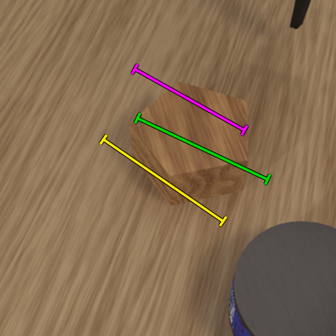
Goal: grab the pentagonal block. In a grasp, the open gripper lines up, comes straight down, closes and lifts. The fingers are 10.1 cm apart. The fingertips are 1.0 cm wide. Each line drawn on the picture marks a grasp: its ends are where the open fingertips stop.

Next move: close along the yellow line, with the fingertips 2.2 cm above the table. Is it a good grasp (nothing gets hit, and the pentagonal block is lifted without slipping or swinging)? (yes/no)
no
